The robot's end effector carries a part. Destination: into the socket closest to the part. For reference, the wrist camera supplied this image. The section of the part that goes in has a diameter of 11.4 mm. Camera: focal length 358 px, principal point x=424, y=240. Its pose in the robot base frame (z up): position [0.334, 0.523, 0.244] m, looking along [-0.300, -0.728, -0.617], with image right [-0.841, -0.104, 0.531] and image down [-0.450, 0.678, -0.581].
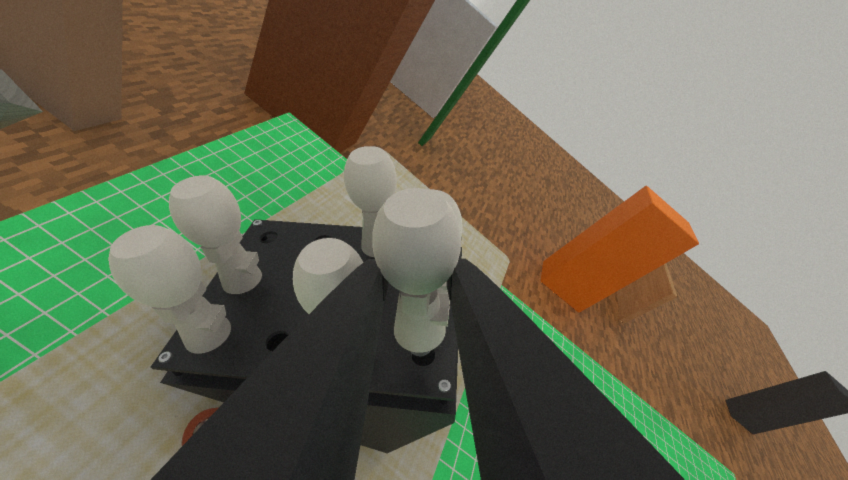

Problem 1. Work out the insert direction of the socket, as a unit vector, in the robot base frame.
[-0.53, 0.00, -0.85]
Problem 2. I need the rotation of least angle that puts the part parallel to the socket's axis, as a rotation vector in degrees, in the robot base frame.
[0, -1, 0]
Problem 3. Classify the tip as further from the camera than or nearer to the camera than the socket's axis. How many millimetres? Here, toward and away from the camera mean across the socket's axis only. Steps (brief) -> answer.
Tip at x=420, y=346, socket at x=423, y=354
Gap along the axis ≈ 17.5 mm
Pushed straight in, it lands at x=420, y=363
Its miss has a component of 8.9 px nearer to the camera
Scale that way ≈ 1.74 px/mm
Offset = 8.9 / 1.74 = 5.1 mm
Final answer: Nearer, 5.1 mm
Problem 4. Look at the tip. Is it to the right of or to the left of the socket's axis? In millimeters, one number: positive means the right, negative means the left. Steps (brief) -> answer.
Tip at x=420, y=346, socket at x=423, y=354
Gap along the axis ≈ 17.5 mm
Pushed straight in, it lands at x=420, y=363
Its miss has a component of 2.7 px to the left
Scale that way ≈ 1.88 px/mm
Offset = 2.7 / 1.88 = 1.4 mm
Final answer: -1.4
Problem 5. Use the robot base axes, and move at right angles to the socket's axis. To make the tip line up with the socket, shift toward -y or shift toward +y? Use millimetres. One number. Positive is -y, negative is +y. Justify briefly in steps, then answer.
Move to the right ≈ 1.4 mm, along [-0.84, -0.11, 0.53]
Move further from the camera ≈ 5.1 mm, along [0.09, -0.99, -0.06]
y: 1.4 × -0.11 + 5.1 × -0.99 = -5.2 mm
Final answer: 5.2
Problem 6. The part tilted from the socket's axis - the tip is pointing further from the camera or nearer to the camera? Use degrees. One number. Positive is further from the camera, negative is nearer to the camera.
0
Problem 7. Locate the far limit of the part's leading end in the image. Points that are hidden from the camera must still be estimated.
x=420, y=336
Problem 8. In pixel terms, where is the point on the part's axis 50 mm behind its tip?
x=418, y=280
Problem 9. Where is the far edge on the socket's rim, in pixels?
x=423, y=344
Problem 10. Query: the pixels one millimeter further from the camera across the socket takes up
1.7
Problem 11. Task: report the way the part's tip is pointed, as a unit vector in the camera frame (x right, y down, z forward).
[0.01, 0.73, 0.69]
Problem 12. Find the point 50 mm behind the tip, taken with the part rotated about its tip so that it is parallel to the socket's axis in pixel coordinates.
x=419, y=279
